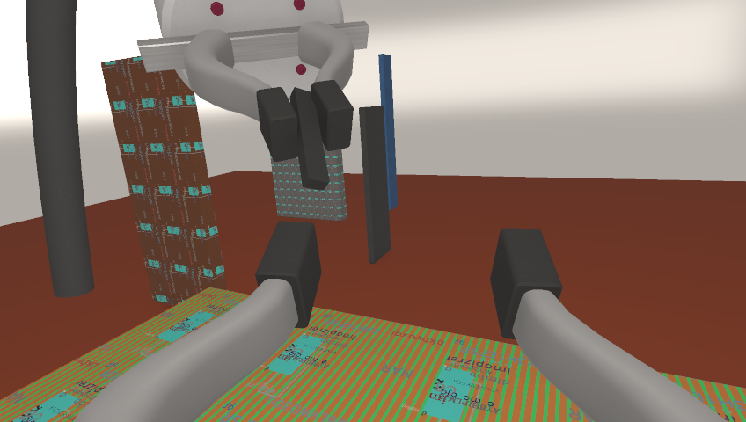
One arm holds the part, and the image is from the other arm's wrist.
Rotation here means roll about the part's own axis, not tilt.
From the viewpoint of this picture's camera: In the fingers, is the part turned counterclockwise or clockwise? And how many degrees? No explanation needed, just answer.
20 degrees clockwise
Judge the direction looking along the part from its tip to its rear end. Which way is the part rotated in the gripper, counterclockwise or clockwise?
clockwise
